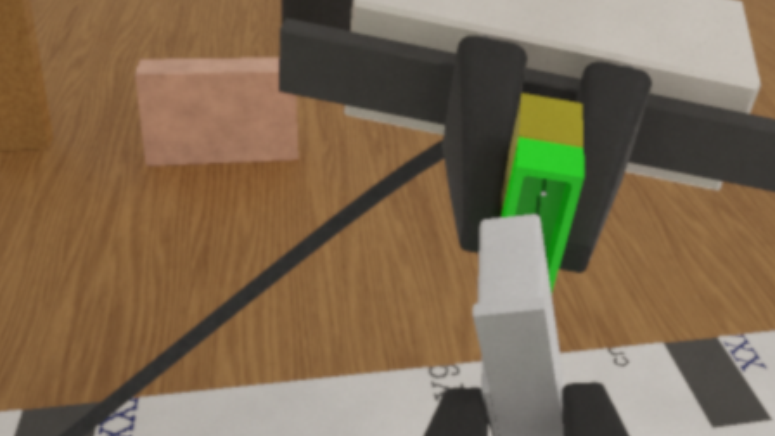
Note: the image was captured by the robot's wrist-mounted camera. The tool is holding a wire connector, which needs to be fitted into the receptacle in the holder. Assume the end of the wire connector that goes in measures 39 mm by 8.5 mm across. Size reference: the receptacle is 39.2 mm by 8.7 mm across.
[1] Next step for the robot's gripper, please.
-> Swing the wire connector's rear end 3° to the left, pivoting on its leading end. Turn it 17° clockwise, as seen from its rear end. Shift the wire connector 13.2 mm away from the viewer. Then push it straight in.
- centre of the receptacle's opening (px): [528, 260]
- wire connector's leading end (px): [525, 311]
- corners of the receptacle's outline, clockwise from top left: [523, 174], [573, 183], [532, 334], [488, 328]
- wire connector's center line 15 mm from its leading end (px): [527, 389]
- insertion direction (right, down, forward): [0.02, -0.59, 0.81]
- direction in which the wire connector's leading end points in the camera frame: [-0.03, -0.59, 0.81]
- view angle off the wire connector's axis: 46°
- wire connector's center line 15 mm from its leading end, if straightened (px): [521, 388]
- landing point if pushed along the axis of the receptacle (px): [530, 205]
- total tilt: 3°
